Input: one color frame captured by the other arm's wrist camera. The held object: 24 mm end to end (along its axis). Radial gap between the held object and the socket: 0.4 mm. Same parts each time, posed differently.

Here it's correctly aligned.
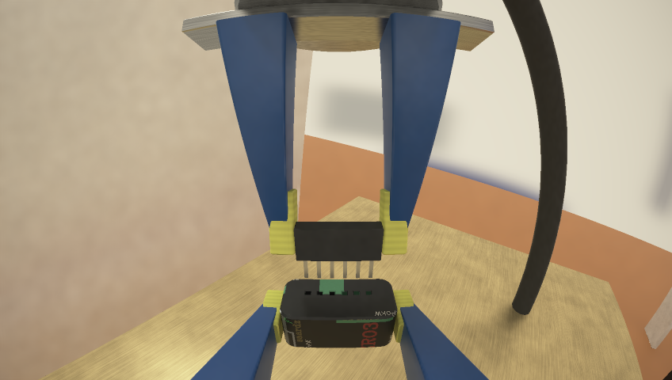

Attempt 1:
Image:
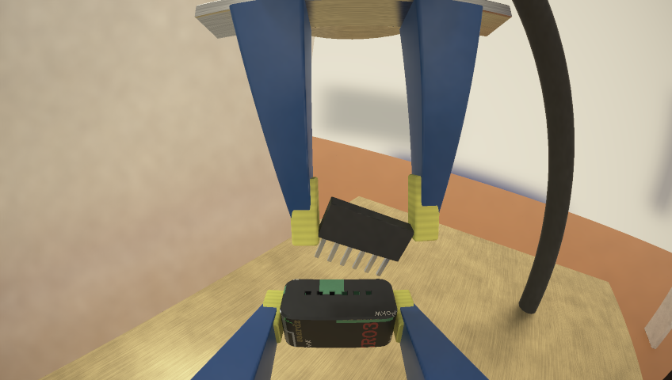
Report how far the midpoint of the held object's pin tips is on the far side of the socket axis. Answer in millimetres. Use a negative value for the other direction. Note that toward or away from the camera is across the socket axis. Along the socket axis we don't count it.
-1.3

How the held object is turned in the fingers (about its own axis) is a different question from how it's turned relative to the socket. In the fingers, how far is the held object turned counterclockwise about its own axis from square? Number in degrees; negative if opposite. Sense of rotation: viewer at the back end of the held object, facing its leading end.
0.0

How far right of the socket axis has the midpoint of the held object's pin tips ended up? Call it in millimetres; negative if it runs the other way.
3.7

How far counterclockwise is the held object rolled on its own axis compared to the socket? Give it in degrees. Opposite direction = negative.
0.0

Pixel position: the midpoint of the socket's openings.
[338, 292]

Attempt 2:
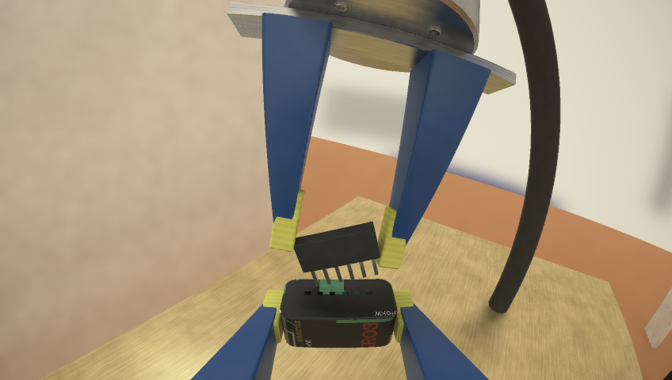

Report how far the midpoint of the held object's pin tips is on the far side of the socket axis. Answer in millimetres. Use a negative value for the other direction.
4.7

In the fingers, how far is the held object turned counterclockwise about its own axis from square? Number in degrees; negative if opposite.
0.1

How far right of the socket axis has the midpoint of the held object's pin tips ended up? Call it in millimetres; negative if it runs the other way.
3.5

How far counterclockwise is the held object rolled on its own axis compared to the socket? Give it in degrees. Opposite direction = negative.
0.0

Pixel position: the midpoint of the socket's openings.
[338, 292]

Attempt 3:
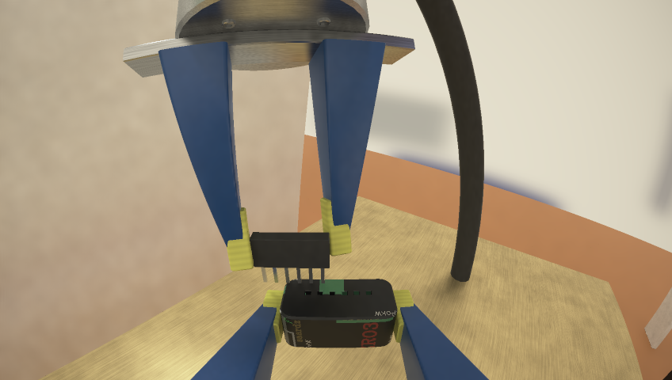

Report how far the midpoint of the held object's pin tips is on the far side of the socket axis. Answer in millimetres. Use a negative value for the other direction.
8.0

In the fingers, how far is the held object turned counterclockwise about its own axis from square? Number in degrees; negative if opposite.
-16.2

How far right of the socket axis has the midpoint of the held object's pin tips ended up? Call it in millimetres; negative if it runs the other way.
-18.6

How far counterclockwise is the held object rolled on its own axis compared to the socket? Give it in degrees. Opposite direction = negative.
1.3

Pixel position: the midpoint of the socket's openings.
[338, 292]

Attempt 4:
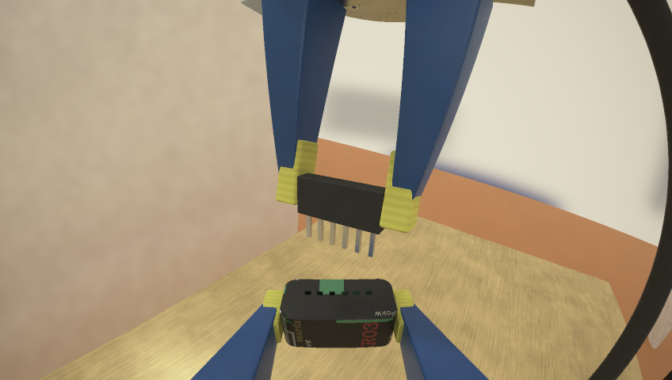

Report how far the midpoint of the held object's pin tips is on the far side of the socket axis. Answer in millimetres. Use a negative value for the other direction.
-3.1

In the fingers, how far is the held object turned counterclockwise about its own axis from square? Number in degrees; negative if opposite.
0.0

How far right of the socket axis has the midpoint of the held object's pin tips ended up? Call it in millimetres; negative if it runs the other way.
-0.1

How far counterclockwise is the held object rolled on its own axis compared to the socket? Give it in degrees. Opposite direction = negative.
-30.0

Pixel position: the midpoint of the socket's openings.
[338, 292]

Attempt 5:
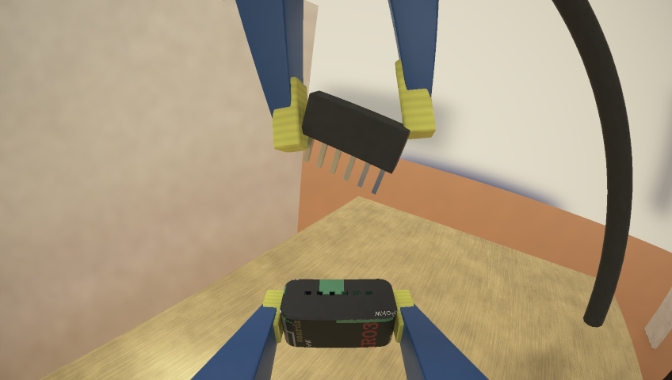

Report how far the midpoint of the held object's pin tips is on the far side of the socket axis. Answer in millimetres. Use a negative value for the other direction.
0.0

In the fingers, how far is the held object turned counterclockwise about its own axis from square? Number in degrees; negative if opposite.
-14.6

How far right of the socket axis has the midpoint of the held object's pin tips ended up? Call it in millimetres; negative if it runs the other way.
0.1

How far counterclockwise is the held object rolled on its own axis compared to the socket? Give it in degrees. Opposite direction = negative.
-22.7

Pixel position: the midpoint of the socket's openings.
[338, 292]
